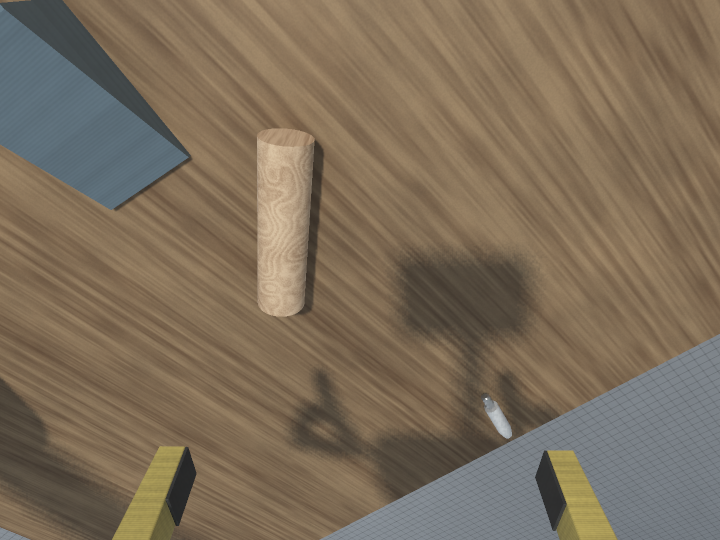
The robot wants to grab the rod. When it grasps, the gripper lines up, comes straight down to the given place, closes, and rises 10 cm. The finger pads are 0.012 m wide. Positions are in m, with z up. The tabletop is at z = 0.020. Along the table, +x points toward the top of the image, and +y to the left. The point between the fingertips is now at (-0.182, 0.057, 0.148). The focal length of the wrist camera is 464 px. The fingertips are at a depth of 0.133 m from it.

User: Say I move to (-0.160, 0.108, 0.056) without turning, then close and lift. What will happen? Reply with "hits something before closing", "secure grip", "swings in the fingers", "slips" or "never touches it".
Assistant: never touches it

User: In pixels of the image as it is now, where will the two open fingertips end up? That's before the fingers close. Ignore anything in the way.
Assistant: (133, 237) and (364, 238)
